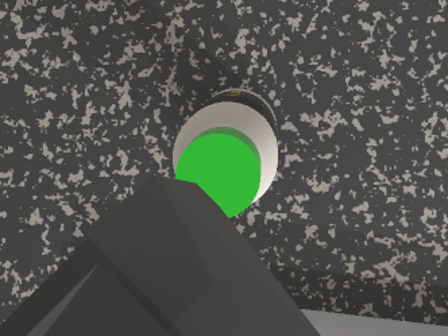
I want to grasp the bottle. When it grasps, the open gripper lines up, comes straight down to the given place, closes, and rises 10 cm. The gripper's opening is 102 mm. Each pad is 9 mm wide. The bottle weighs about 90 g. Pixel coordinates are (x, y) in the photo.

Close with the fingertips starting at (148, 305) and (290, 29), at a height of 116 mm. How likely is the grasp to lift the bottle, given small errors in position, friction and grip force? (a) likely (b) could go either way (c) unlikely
b
